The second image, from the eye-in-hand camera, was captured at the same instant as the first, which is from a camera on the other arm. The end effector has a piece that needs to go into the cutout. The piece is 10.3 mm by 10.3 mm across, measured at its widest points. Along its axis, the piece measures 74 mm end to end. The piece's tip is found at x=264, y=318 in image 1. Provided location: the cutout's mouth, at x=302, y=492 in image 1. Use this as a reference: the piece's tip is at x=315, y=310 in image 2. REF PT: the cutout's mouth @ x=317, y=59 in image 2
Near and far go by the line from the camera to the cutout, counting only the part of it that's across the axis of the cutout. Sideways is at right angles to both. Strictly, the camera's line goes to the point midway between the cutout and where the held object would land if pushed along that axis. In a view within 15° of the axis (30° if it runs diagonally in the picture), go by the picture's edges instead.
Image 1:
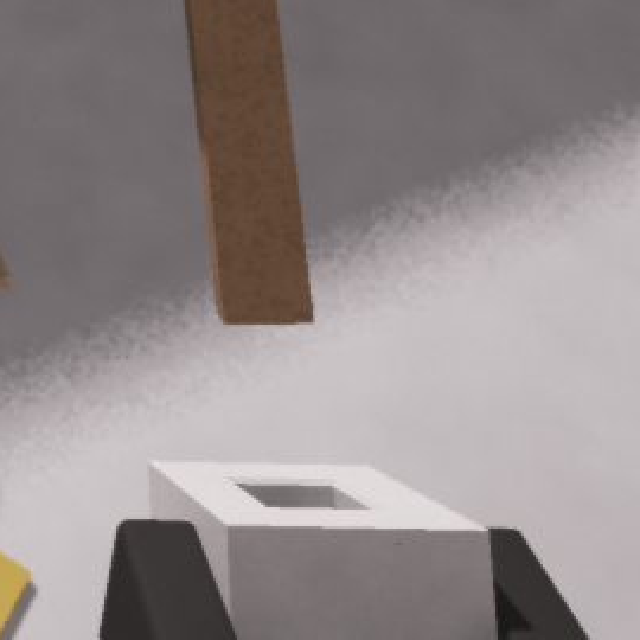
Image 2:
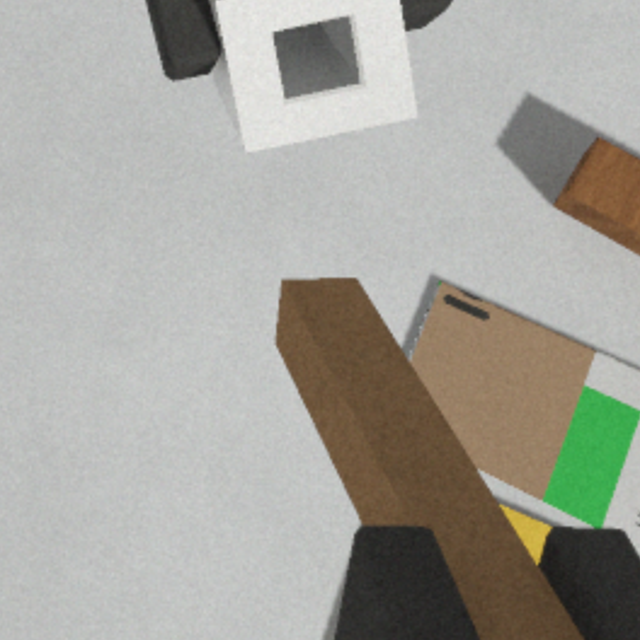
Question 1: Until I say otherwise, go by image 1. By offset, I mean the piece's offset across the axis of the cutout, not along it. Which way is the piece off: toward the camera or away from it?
Away from the camera, 31.4 mm.
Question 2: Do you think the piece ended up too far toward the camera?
No
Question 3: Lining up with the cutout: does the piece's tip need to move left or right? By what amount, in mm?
3.0 mm right
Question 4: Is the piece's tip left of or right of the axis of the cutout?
left
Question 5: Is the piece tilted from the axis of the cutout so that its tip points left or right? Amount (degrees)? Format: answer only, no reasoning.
3.1 deg right
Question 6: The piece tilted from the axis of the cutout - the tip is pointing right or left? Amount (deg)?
3.1 deg right
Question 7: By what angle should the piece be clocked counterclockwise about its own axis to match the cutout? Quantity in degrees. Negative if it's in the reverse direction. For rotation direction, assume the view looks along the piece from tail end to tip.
14.5
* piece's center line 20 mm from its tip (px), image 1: x=246, y=158
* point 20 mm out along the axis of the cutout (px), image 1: x=290, y=292
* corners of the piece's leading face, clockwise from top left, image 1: x=217, y=313, x=301, y=312, x=314, y=324, x=224, y=324
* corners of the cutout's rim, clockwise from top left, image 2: x=272, y=33, x=350, y=16, x=362, y=85, x=285, y=101
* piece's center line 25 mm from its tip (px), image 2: x=383, y=433
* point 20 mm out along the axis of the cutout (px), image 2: x=360, y=126
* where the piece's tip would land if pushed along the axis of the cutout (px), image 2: x=291, y=256
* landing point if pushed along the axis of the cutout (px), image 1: x=270, y=428
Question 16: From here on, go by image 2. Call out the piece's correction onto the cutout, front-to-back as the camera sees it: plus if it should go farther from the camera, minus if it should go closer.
-27.2 mm
